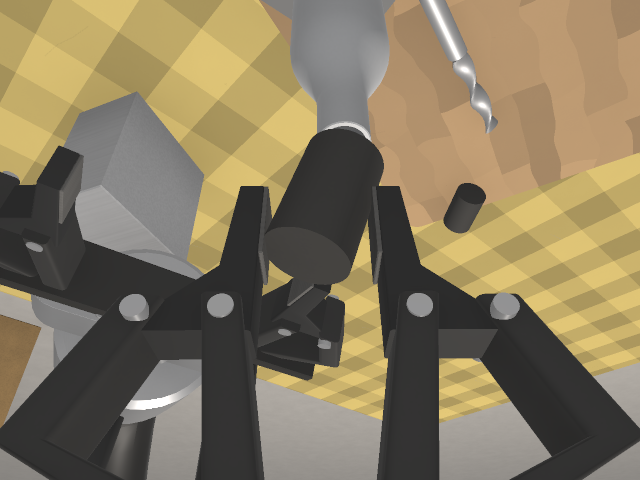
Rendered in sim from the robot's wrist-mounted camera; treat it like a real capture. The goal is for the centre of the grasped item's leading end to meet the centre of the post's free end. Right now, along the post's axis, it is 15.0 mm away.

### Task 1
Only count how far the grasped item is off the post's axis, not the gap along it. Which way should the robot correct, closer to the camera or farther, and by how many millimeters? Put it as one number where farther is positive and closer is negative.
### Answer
+7.8 mm
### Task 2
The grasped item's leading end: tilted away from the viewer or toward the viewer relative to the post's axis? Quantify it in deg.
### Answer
toward, 0.6°
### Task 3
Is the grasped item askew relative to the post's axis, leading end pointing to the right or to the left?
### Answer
right
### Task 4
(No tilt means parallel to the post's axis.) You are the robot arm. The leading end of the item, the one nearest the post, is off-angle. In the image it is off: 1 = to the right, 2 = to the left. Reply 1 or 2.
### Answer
1
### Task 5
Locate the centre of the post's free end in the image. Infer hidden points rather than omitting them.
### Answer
(344, 143)
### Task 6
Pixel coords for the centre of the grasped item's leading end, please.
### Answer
(345, 159)
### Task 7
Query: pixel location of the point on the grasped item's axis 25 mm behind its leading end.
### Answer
(313, 239)
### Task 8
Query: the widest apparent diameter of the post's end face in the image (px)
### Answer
55 px
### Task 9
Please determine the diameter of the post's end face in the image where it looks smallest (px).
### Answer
42 px
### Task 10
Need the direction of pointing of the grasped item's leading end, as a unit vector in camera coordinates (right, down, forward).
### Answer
[0.29, -0.76, 0.58]
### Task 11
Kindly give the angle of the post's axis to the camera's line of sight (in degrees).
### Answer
40.5°
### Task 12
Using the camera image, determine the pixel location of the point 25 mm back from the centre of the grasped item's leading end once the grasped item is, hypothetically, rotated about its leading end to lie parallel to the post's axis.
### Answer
(349, 241)
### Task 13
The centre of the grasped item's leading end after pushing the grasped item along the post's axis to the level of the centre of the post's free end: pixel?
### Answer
(343, 120)
